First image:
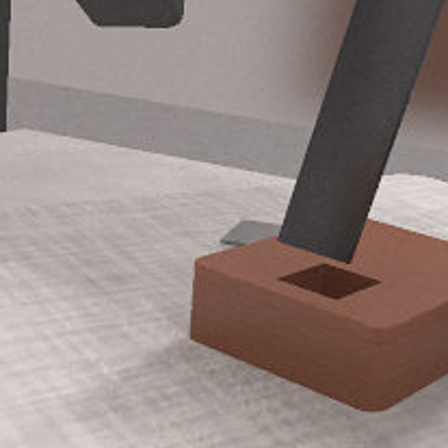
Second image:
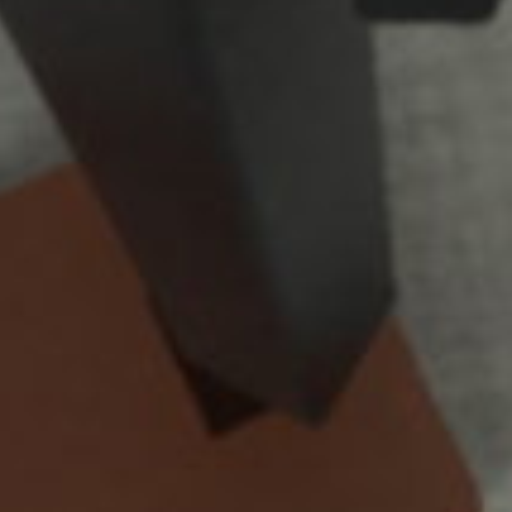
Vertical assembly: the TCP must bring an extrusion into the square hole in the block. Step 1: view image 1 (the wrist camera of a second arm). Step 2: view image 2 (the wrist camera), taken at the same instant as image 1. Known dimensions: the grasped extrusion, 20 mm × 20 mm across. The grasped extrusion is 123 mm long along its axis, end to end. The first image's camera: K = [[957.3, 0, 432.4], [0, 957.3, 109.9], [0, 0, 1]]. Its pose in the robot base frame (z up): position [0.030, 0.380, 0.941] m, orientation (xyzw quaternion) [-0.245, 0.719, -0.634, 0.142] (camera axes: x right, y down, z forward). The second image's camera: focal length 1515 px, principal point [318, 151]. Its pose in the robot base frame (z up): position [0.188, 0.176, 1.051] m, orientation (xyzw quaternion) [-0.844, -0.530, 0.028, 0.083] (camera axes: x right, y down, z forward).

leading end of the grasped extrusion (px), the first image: [318, 236]
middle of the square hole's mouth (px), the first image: [329, 280]
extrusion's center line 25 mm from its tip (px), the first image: [347, 153]
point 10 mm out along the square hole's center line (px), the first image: [333, 245]
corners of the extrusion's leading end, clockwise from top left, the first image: [288, 209], [357, 231], [350, 265], [276, 241]
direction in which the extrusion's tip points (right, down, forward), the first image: [-0.33, 0.90, 0.29]
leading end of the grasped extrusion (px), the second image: [289, 323]
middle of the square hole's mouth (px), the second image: [249, 332]
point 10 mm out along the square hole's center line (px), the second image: [249, 328]
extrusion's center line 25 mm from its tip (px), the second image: [267, 251]
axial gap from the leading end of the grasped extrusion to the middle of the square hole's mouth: 12.9 mm
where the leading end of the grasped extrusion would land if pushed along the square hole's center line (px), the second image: [287, 328]
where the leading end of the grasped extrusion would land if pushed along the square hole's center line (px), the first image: [314, 282]
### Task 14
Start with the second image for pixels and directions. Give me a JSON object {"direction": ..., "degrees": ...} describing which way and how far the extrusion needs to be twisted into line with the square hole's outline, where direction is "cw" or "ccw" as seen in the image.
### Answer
{"direction": "cw", "degrees": 34}
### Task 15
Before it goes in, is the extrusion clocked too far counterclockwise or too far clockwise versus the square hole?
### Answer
counterclockwise
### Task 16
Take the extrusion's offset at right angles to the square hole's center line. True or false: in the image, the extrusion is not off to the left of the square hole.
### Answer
True
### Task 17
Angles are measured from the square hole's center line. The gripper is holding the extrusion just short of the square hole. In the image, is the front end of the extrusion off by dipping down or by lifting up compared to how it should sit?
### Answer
down
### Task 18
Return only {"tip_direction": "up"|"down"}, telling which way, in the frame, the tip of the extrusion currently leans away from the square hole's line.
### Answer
{"tip_direction": "down"}
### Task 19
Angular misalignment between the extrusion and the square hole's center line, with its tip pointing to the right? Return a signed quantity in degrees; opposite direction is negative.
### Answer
+7
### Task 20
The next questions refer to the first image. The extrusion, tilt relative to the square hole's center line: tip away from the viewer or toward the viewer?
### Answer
away
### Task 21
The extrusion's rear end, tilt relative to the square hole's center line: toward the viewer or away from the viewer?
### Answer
toward
